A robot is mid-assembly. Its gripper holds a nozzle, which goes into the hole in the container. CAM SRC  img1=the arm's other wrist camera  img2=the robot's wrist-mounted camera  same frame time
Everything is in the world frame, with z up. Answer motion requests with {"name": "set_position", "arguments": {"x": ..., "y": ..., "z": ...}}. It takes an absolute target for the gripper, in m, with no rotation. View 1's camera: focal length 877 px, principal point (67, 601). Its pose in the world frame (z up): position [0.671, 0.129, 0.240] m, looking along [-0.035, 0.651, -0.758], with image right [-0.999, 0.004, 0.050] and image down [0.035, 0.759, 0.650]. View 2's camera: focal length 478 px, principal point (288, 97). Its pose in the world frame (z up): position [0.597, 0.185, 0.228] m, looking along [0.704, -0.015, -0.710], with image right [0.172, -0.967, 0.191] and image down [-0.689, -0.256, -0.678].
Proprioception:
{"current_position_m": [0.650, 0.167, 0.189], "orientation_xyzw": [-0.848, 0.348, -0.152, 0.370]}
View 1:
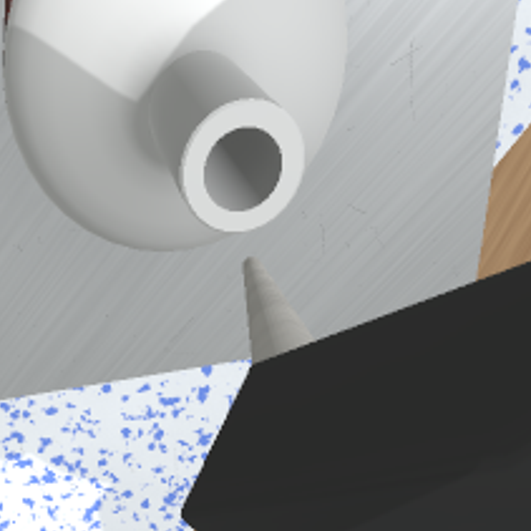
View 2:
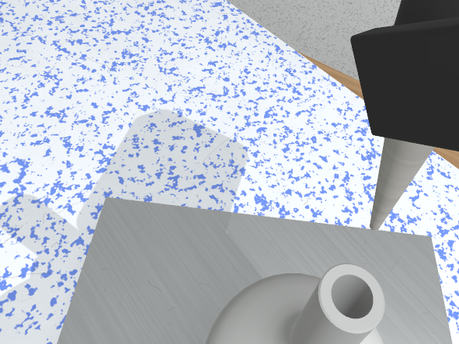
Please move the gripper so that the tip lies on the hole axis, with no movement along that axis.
{"name": "set_position", "arguments": {"x": 0.646, "y": 0.164, "z": 0.189}}
